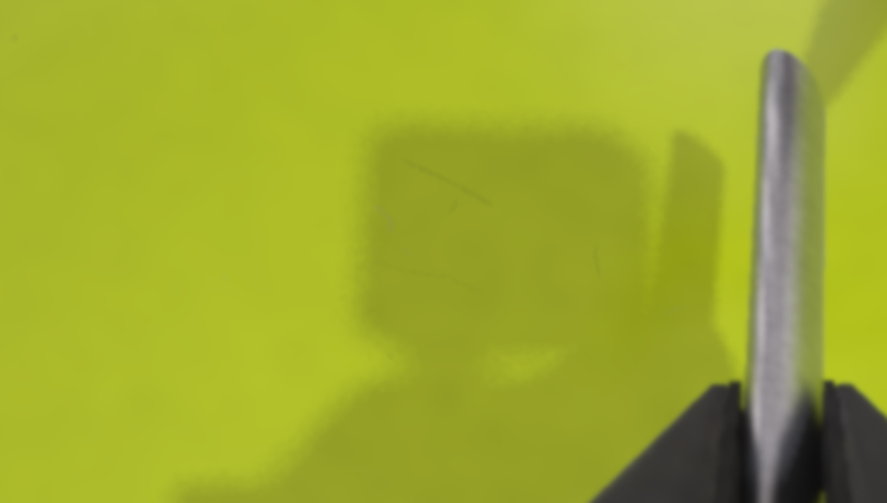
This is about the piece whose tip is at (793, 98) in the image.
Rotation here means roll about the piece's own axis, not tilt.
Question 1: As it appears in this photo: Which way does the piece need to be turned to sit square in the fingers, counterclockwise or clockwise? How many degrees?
clockwise, 15°

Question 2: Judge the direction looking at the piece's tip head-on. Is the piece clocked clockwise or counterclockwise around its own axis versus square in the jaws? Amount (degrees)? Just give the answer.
clockwise, 15°
